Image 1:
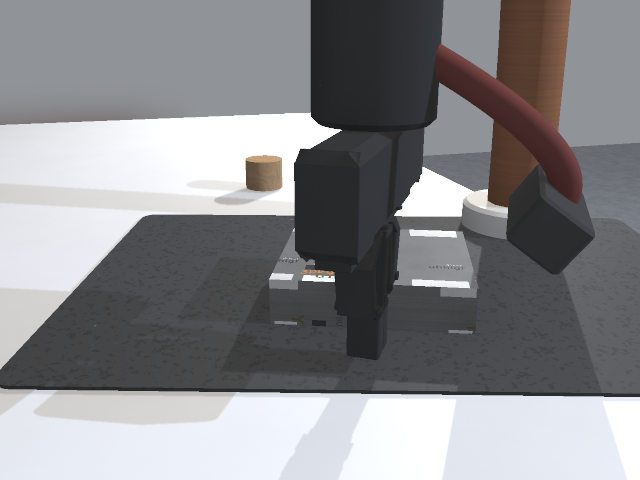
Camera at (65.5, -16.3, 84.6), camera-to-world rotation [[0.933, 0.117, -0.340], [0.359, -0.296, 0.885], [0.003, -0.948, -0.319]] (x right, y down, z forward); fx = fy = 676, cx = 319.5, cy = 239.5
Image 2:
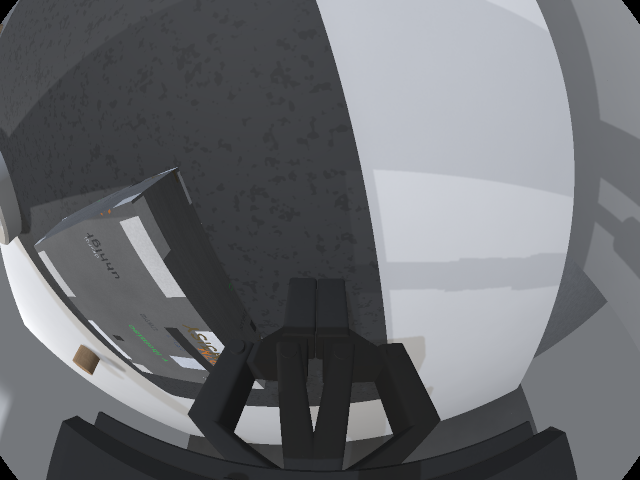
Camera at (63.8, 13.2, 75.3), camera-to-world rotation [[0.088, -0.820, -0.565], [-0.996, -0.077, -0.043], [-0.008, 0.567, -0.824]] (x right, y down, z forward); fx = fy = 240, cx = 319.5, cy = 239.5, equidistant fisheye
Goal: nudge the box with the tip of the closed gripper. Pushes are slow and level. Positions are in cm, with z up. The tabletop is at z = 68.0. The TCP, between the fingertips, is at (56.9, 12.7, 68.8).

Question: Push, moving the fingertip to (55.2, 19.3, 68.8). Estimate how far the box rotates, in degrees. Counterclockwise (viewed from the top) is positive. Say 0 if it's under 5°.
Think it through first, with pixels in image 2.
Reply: The push goes from (316, 292) to (178, 300).
In image 2, it goes mostly left.
The center of mass is at (145, 308). Projected to the push's height, it's at (149, 300).
The push's line passes through the center of mass.
Pushing left, through the center of mass, slides it with almost no turn.
Answer: 0

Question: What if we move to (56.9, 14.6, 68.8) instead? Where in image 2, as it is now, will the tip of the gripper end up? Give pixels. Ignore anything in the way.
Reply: (270, 288)

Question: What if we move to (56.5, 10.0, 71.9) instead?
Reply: (394, 367)

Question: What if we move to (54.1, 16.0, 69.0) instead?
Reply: (244, 328)

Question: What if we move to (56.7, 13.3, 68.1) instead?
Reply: (304, 281)
